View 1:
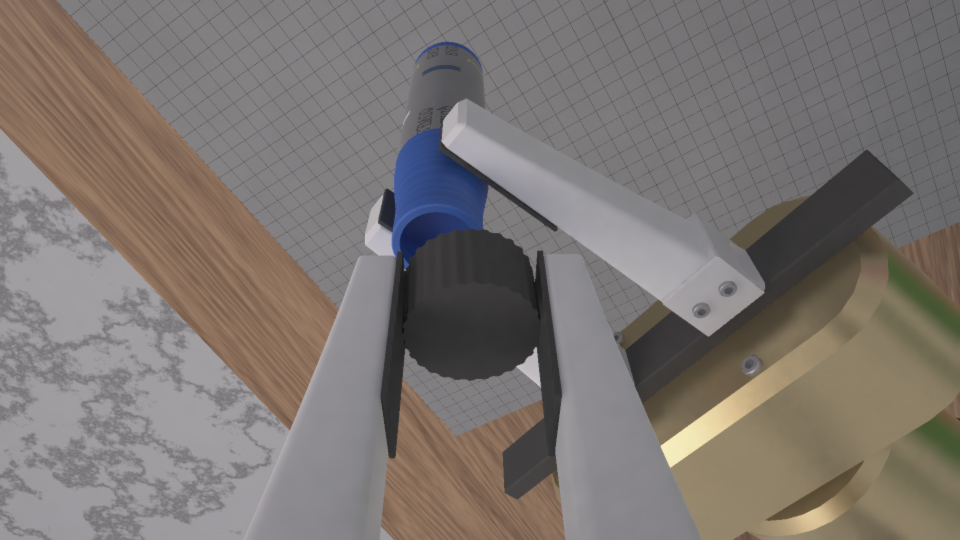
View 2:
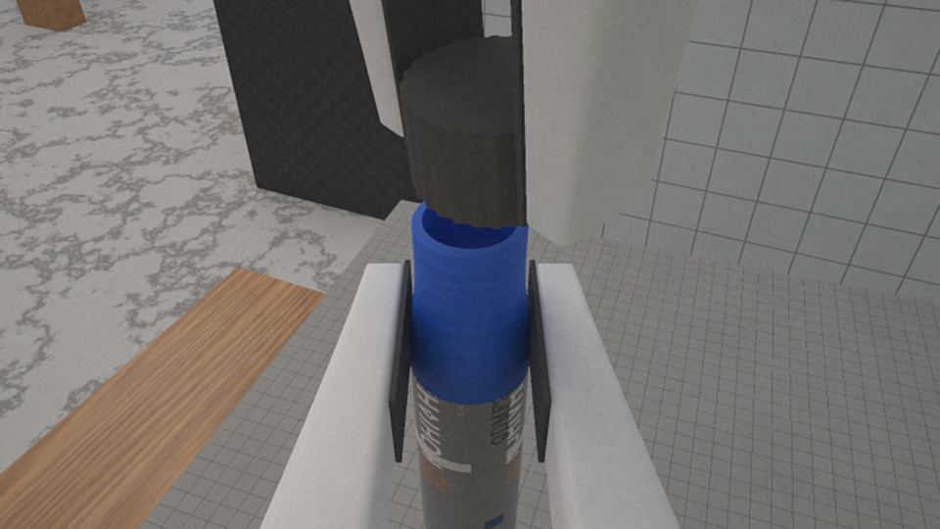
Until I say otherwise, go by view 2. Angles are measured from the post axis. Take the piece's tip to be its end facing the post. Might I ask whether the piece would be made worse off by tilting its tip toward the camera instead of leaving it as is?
No

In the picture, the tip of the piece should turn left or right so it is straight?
left

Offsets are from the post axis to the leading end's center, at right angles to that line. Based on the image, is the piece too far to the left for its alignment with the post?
No

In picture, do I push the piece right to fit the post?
No

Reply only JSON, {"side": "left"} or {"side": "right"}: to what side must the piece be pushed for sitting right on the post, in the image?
{"side": "left"}

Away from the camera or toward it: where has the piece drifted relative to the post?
Toward it
